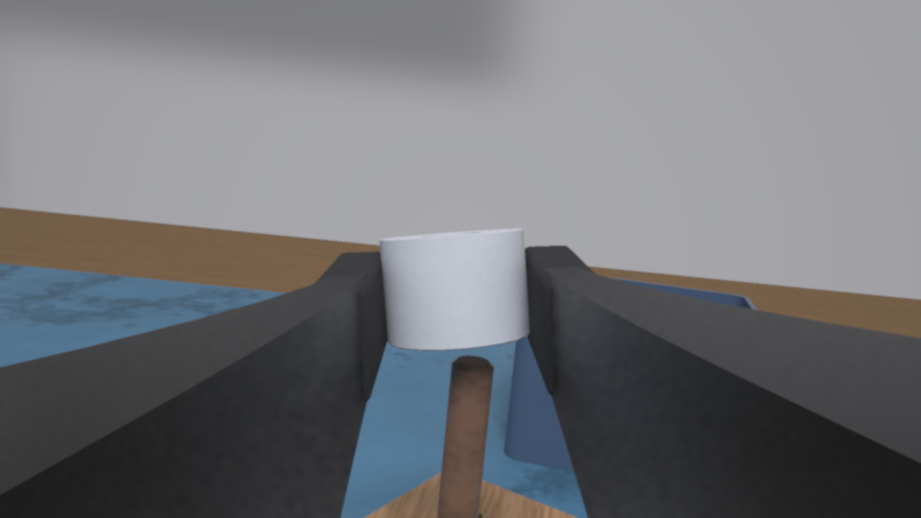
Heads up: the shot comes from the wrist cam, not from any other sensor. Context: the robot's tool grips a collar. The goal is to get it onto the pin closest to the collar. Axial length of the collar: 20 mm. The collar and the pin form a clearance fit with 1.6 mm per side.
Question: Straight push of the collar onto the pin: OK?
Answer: No. Tilt the collar's back end 10° right and 6° towards the camera, pivoting on its lower end. Move the collar 3 mm right and 2 mm towards the camera. Then guide it straight on.

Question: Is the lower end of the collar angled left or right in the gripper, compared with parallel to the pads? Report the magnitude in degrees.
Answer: 2° right
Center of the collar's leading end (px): (459,336)
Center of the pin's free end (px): (473,360)
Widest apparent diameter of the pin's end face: 32 px
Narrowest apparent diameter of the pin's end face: 10 px
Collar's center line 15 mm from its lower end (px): (453,260)
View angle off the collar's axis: 80°
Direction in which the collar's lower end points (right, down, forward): [0.07, 1.00, 0.06]
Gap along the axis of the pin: 4 mm
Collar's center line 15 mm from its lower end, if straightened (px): (466,261)
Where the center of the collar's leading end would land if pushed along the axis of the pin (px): (457,355)
